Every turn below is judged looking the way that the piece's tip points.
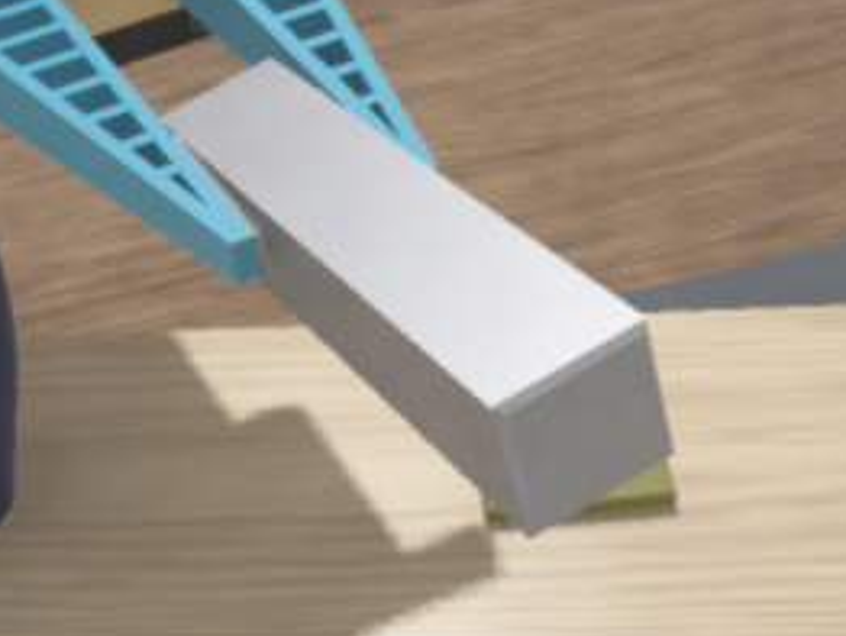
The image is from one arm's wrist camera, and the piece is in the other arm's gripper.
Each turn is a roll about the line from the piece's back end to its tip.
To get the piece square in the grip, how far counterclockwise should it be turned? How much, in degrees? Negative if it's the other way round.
9.6
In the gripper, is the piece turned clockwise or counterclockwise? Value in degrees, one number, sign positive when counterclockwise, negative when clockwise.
-9.6
